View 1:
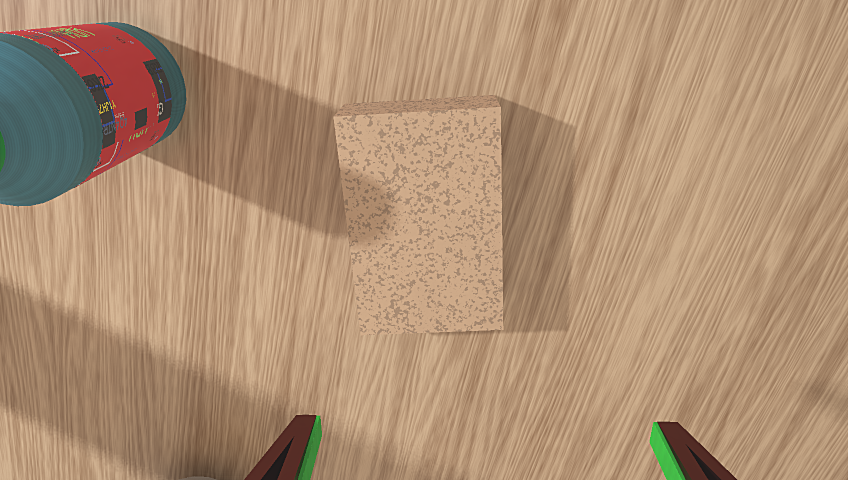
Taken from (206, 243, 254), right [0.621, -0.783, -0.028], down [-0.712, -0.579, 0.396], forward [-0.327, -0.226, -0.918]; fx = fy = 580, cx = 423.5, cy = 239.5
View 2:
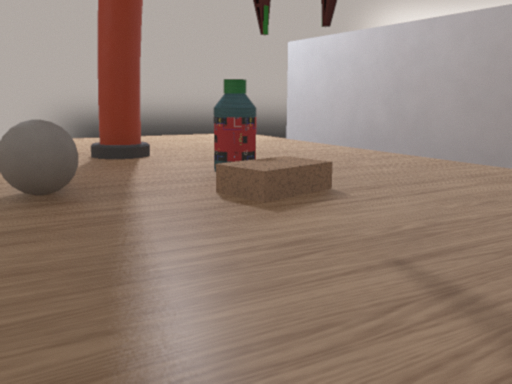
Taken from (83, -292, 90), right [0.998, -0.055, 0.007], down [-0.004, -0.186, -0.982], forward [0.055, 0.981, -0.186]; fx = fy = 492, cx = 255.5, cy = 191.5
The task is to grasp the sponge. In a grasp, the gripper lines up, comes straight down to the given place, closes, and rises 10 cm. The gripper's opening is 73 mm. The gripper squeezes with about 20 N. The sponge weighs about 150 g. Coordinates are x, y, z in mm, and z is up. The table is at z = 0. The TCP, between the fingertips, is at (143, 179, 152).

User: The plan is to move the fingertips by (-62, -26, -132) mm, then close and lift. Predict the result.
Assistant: The fingers miss it, and close on air.

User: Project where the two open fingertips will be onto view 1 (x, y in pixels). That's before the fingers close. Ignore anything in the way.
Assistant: (346, 341) and (500, 343)
